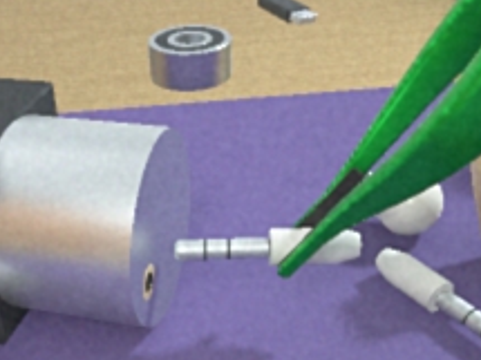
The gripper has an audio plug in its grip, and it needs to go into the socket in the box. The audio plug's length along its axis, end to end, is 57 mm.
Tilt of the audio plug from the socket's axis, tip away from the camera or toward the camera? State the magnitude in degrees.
Toward, 12°

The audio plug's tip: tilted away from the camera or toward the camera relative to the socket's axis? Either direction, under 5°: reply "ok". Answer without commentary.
Toward

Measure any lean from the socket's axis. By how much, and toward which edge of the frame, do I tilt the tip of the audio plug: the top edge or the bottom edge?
10° toward the top edge

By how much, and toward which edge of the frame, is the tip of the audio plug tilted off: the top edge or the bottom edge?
10° toward the bottom edge

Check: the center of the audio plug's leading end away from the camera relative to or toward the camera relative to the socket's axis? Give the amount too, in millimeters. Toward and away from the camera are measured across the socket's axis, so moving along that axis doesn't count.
Unclear from this view: probably between 3 mm away and 14 mm away. A closer look or another angle would help.
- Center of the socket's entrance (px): (148, 282)
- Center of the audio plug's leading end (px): (175, 250)
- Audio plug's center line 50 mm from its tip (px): (335, 245)
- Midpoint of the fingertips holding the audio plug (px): (287, 254)
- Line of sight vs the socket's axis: 73°
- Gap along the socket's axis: 5 mm
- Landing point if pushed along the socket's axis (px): (160, 248)
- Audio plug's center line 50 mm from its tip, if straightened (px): (335, 272)
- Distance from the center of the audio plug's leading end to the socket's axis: 13 mm
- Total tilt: 15°
